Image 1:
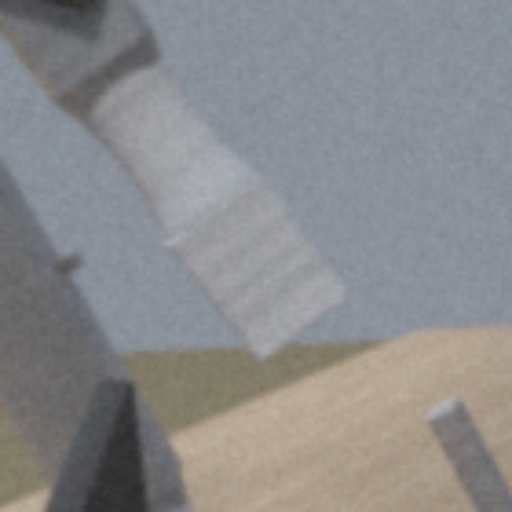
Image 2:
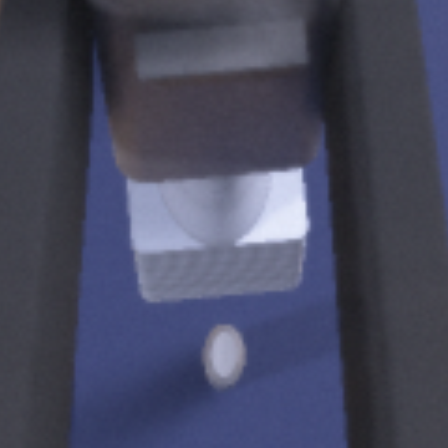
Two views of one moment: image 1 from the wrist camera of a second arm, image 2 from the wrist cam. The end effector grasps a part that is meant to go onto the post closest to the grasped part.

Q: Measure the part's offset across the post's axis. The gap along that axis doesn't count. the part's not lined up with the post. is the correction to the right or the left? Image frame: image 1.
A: to the right
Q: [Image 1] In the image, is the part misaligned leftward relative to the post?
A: Yes
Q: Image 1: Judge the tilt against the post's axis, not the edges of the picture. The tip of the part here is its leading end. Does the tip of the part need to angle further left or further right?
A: Further left
